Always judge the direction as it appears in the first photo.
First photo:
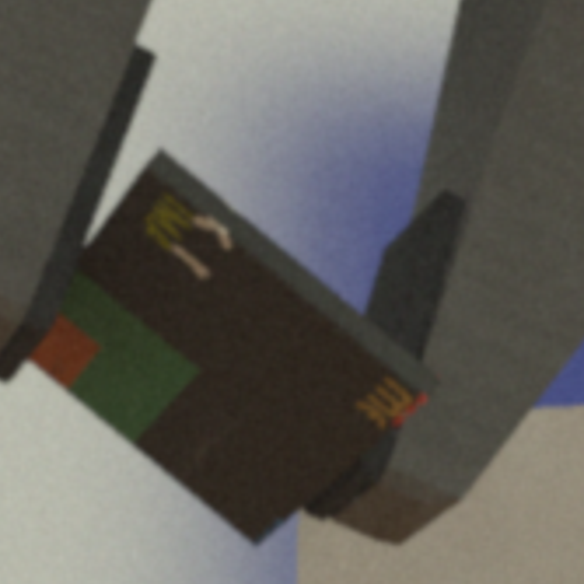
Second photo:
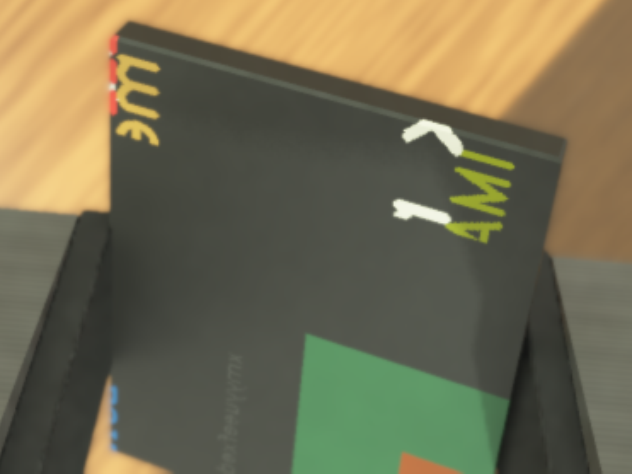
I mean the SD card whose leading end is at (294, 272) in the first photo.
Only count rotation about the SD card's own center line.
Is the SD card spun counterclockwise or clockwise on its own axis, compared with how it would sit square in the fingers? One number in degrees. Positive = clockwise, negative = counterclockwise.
17
